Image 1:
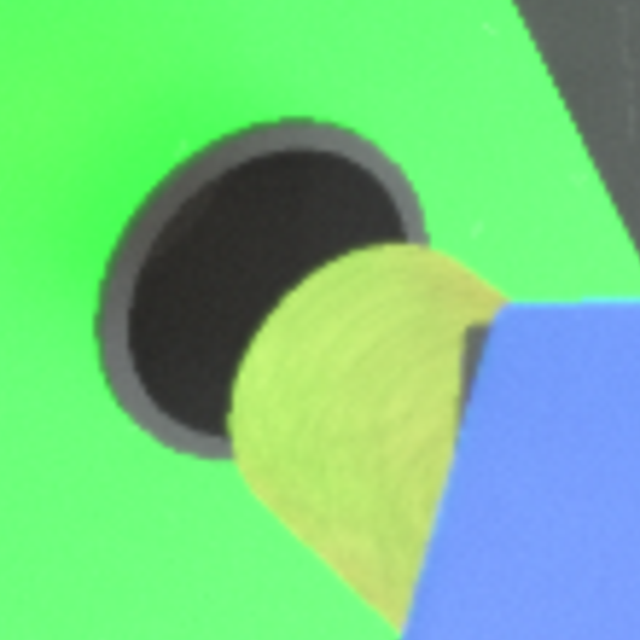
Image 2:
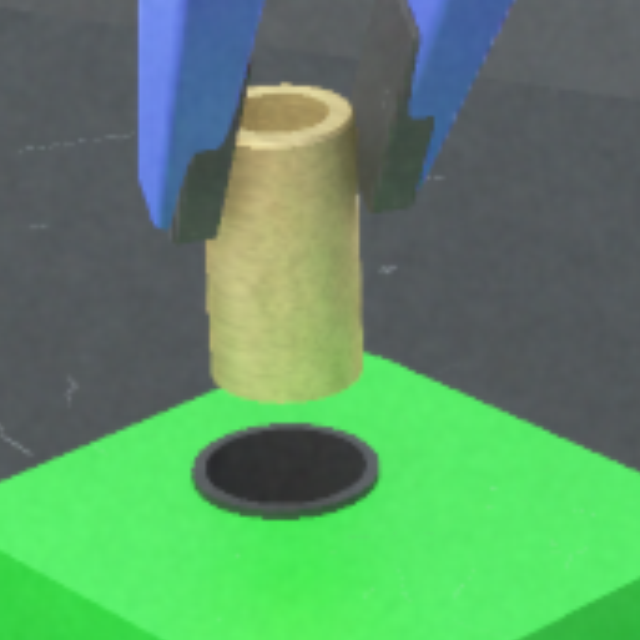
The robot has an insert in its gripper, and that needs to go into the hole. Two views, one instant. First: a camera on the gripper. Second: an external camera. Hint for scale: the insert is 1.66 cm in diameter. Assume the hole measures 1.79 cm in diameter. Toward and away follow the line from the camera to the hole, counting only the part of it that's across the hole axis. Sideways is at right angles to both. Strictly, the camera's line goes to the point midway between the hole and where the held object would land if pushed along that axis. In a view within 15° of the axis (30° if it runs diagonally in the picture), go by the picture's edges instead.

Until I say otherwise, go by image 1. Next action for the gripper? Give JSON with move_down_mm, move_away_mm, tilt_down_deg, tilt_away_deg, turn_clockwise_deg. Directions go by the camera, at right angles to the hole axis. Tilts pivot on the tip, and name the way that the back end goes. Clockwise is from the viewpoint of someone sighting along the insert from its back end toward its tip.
{"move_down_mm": -0.4, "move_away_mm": -0.4, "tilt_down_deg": 0, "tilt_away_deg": 0, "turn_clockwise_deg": 0}
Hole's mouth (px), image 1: [272, 294]
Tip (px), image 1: [368, 386]
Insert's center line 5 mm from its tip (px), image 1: [412, 423]
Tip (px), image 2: [287, 369]
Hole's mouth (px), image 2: [285, 465]
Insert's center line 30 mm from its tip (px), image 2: [277, 114]
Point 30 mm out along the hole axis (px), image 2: [277, 217]
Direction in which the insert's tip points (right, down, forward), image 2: [0.04, 0.89, 0.45]
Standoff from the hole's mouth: 11.9 mm
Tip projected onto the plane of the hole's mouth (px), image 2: [290, 465]
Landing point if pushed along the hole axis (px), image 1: [271, 303]
